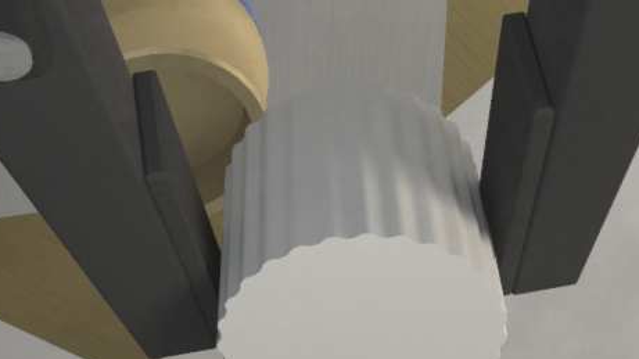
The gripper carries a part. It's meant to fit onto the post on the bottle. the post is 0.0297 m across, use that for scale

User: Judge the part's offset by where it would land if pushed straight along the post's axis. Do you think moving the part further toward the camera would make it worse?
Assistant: No
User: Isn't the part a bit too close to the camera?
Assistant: No
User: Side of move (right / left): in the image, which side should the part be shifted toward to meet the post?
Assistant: Left
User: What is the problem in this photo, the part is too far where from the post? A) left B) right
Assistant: B
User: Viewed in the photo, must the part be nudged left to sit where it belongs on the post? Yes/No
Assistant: Yes
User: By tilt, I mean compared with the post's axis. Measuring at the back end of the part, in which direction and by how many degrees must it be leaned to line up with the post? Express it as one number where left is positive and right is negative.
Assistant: -10°
